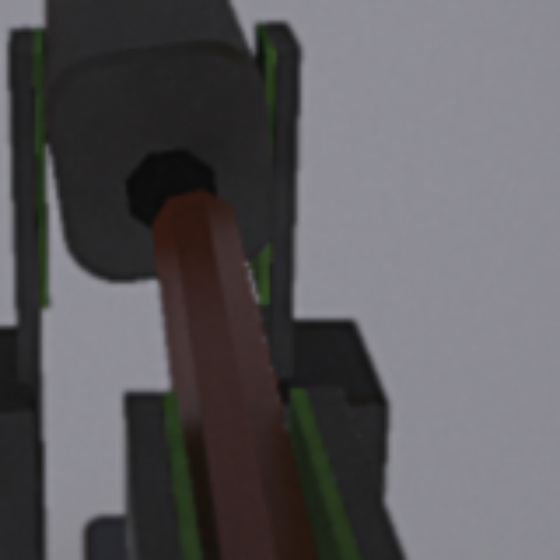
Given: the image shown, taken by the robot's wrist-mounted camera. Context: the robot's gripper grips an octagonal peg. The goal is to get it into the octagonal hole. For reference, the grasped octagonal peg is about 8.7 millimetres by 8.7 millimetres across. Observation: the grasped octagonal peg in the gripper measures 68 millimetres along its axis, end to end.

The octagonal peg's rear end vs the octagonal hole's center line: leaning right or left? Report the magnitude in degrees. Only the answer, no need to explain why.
Left, 1°
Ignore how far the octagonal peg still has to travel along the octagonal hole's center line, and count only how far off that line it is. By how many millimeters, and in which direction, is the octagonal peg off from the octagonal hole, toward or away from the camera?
2.0 mm away from the camera
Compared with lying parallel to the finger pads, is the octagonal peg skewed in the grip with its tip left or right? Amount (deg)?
0°
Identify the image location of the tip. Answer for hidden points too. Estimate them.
(195, 230)
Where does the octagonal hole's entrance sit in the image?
(171, 192)
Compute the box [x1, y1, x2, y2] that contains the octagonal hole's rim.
[125, 149, 217, 234]
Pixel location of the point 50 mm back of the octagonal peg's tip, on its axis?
(245, 504)
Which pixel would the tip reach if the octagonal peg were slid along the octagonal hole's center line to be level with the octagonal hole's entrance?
(190, 205)
